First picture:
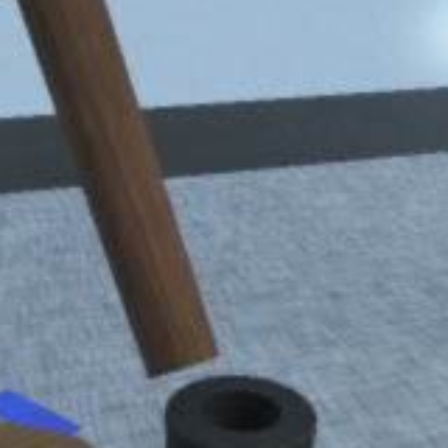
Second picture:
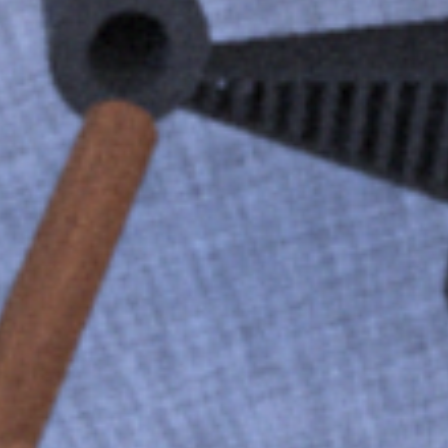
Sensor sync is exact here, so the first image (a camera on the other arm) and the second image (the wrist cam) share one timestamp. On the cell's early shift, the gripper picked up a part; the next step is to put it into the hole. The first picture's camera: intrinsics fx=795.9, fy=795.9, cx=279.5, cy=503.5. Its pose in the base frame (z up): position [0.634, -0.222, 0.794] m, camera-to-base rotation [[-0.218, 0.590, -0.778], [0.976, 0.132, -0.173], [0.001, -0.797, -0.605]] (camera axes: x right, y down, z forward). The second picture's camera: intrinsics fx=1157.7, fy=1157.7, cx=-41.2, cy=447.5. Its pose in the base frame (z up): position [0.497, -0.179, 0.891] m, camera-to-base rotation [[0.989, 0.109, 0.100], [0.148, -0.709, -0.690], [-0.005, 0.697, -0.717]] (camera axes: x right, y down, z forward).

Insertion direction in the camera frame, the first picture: [-0.09, 0.79, 0.60]
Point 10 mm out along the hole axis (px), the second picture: (136, 80)
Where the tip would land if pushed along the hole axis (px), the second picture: (117, 114)
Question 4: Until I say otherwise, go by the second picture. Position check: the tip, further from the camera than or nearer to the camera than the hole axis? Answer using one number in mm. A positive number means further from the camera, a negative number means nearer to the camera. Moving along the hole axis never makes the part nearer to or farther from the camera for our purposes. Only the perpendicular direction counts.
8.4
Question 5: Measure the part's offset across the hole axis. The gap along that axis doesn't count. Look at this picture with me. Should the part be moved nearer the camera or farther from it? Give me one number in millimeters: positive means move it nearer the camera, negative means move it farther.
+8.4 mm
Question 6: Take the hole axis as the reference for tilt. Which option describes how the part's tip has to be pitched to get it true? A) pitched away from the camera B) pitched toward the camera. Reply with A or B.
A
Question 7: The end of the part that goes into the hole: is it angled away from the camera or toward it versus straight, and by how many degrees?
Toward the camera, 17.5°
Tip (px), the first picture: (184, 367)
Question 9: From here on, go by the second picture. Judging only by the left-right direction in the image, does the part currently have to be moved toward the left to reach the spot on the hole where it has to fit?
No
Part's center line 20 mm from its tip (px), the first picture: (139, 233)
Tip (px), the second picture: (121, 130)
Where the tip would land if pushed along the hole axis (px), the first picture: (183, 400)
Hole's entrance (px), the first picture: (241, 410)
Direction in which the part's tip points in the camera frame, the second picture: [0.36, -0.84, 0.40]
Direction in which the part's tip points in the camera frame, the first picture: [0.30, 0.93, 0.23]
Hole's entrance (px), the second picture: (129, 53)
